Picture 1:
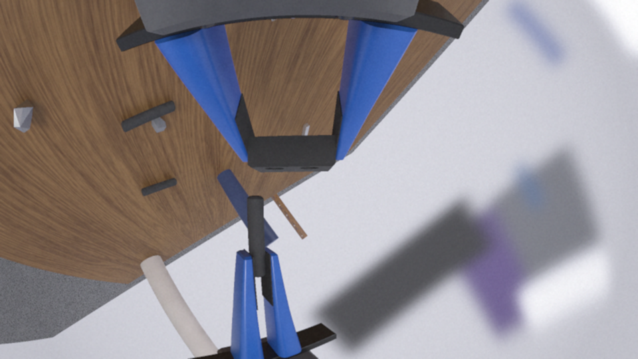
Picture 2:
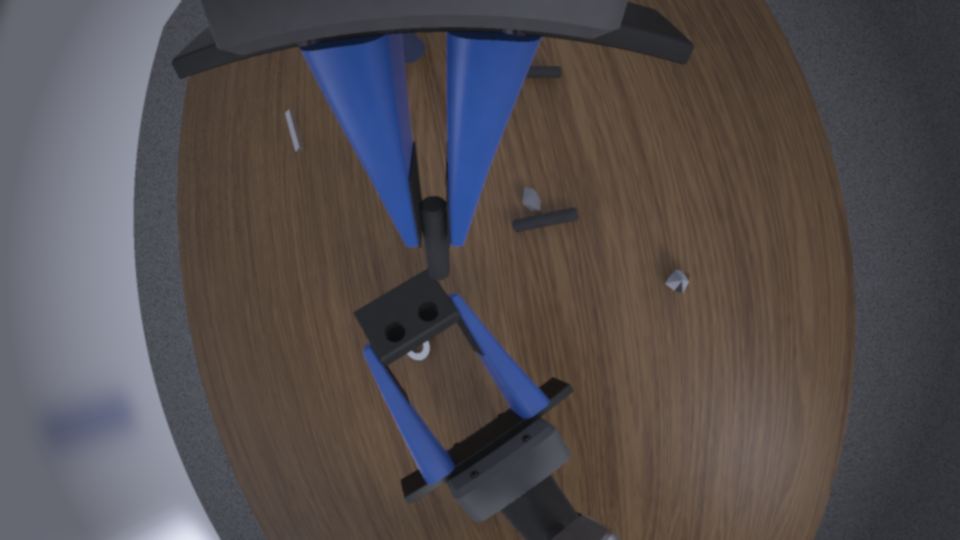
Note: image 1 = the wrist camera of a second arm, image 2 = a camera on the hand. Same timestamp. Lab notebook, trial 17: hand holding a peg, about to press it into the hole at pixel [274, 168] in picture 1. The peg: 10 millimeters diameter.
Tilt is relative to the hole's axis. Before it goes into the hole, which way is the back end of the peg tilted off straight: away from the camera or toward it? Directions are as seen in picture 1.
The back end is tilted 4.5° away from the camera.
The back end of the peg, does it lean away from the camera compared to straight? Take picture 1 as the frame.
Yes
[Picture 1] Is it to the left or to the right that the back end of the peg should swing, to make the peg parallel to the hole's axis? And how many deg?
right, 0.6 degrees
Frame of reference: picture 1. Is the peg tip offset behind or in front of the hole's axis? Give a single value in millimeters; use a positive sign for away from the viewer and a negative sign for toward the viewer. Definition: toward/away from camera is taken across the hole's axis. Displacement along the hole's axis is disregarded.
11.1
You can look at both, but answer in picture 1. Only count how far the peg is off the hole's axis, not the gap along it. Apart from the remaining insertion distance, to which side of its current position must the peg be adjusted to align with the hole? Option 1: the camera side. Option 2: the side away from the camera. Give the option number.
1
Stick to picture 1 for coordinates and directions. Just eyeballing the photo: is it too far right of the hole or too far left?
It's too far left.
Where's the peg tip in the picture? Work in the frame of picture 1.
[255, 195]
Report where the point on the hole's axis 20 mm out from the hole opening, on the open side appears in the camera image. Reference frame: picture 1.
[274, 205]
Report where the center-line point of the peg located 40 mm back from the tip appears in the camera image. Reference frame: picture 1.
[257, 261]
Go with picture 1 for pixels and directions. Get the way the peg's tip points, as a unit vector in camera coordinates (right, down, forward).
[0.01, -1.00, -0.01]
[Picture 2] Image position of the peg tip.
[439, 272]
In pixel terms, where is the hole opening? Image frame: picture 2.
[428, 311]
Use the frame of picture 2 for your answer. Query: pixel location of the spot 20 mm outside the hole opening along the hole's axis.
[425, 297]
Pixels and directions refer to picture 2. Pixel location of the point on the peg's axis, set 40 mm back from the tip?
[434, 220]
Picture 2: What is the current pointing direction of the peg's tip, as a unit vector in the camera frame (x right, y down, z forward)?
[-0.05, 0.47, 0.88]
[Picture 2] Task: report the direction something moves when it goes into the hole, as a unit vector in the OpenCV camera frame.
[-0.08, 0.41, 0.91]
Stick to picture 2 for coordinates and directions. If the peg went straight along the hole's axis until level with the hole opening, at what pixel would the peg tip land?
[440, 284]
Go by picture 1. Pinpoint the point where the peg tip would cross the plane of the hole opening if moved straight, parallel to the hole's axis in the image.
[255, 170]
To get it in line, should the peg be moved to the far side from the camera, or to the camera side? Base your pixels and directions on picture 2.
To the camera side, 13.4 mm.
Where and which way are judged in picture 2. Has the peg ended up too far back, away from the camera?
Yes
